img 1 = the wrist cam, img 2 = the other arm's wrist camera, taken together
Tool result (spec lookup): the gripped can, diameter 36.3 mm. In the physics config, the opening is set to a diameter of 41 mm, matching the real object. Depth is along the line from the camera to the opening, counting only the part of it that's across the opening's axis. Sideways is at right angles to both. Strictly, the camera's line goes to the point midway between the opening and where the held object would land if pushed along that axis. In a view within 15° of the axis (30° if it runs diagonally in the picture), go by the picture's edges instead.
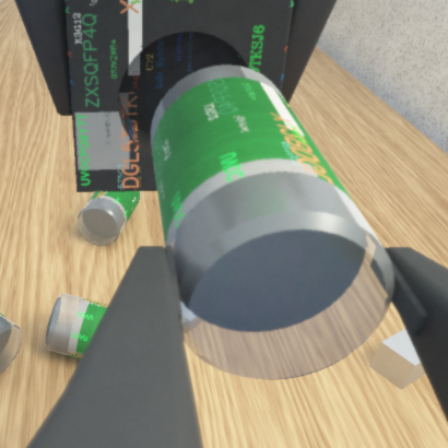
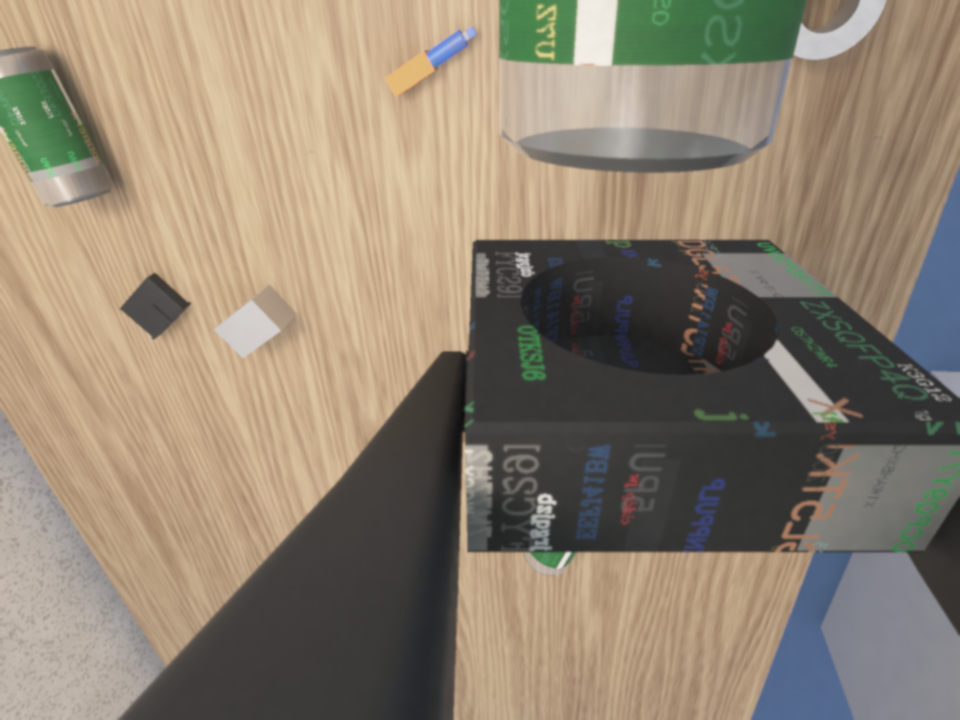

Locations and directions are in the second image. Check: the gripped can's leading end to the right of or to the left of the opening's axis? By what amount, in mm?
5.9 mm left
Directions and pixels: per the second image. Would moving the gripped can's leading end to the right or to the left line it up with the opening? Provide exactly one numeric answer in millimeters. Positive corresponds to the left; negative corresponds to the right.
-5.9
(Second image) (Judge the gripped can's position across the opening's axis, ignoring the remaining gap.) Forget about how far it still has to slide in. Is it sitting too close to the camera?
Yes
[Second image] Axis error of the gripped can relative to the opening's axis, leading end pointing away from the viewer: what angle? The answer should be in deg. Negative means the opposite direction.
-1.2
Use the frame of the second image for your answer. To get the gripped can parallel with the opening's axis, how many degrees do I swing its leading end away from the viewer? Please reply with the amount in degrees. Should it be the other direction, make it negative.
1.2
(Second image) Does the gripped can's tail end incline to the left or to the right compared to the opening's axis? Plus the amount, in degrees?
1.2 deg left
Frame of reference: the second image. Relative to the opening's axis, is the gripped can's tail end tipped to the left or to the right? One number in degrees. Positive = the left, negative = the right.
1.2
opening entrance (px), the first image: x=185, y=101
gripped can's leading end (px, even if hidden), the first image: x=217, y=130
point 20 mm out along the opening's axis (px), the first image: x=192, y=125
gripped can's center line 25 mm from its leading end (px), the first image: x=233, y=173
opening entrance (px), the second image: x=643, y=304
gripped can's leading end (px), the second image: x=628, y=146
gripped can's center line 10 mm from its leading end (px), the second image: x=637, y=66
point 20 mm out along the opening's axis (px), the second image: x=664, y=183
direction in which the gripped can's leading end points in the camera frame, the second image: [0.01, 0.86, 0.51]
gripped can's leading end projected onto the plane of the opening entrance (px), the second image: x=606, y=306
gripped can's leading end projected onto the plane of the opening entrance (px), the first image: x=206, y=98
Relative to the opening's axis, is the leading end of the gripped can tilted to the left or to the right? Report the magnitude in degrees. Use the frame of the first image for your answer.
0.2 deg left
